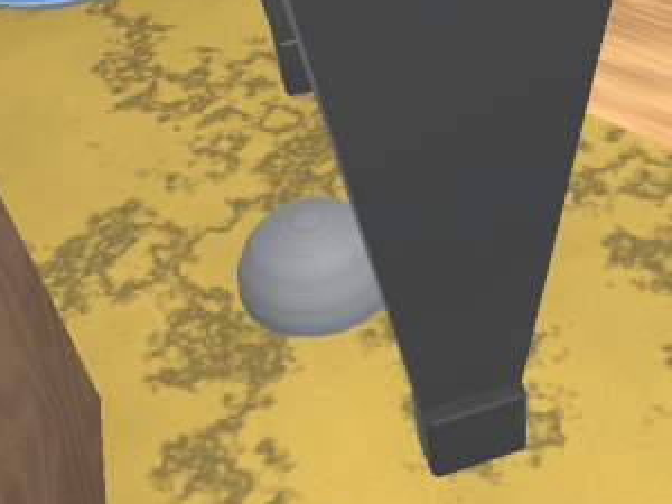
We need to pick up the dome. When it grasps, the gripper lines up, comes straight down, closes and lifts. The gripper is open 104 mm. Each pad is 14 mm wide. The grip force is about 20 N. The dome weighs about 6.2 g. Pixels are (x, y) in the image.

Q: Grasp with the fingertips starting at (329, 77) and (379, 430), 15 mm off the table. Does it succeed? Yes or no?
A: No
